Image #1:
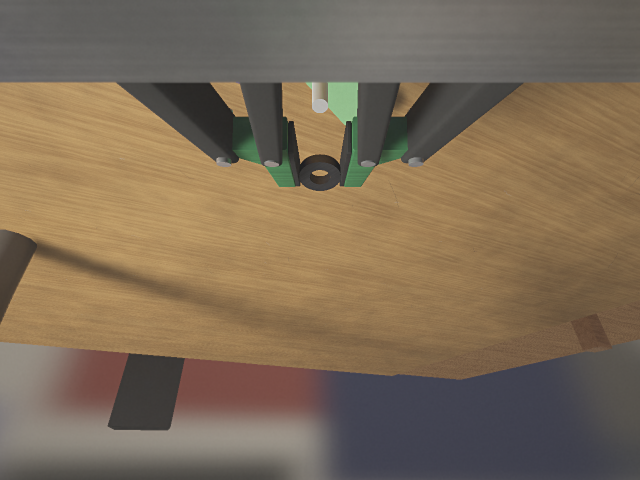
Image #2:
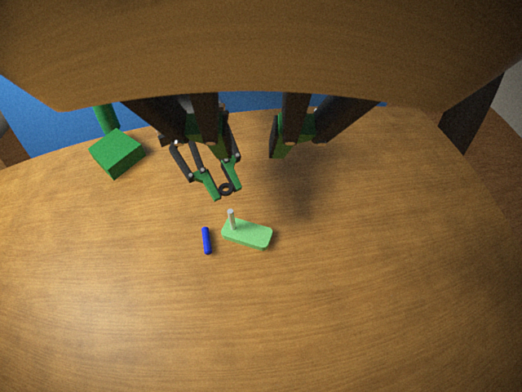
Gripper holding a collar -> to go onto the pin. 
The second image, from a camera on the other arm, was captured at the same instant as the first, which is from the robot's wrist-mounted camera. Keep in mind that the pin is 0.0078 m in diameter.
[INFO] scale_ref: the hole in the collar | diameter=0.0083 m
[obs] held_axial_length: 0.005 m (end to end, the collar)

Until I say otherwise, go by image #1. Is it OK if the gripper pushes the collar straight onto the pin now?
Yes. It's lined up and straight, so slide it straight on.
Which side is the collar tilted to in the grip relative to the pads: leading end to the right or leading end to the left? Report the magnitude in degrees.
0 degrees
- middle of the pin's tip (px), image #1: [319, 106]
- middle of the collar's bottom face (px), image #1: [320, 169]
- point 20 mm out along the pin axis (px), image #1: [319, 134]
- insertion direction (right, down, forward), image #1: [0.00, -0.85, 0.53]
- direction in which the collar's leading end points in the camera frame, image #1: [0.00, -0.85, 0.53]
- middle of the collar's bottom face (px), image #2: [226, 190]
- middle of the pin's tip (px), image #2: [230, 211]
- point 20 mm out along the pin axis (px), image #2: [228, 201]
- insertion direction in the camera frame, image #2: [0.05, 0.63, 0.78]
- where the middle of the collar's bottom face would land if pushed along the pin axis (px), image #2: [230, 211]
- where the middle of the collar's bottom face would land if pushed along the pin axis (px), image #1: [320, 106]
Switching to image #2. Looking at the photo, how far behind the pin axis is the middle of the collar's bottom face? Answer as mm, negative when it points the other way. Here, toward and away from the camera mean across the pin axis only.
-0.2
